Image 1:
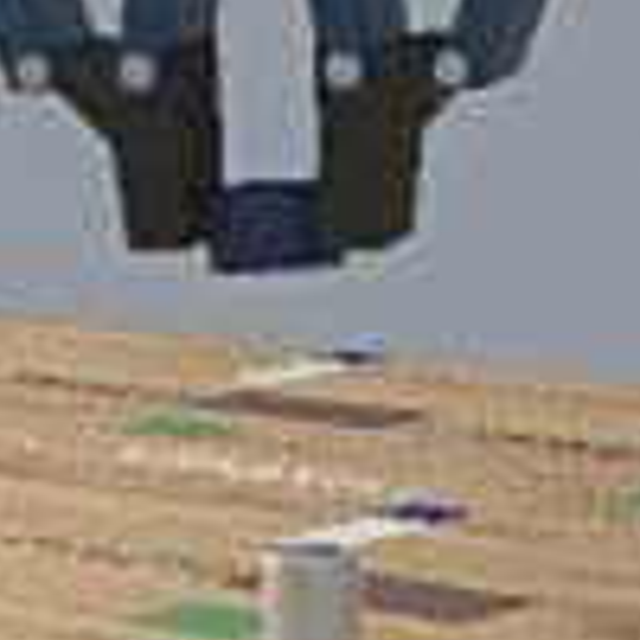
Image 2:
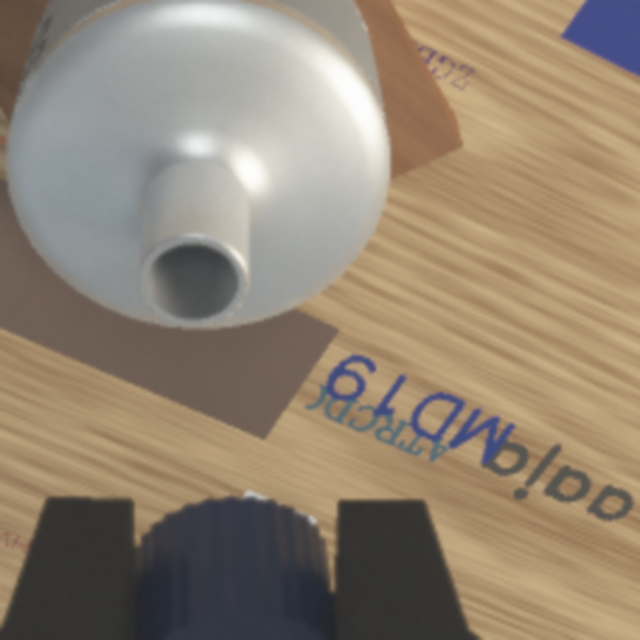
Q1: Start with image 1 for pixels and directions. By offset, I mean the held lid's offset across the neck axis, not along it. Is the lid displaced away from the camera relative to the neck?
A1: Yes
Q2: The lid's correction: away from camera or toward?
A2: Toward the camera.
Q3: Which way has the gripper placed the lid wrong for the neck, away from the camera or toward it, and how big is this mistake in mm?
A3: Away from the camera, 6.2 mm.
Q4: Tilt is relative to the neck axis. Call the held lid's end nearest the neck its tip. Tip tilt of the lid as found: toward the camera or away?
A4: As found, the tip is tilted 10° toward the camera.
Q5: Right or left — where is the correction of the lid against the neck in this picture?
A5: Right
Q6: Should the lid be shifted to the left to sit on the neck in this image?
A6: No
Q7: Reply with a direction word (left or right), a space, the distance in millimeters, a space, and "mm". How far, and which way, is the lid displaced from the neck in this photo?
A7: left 3.3 mm
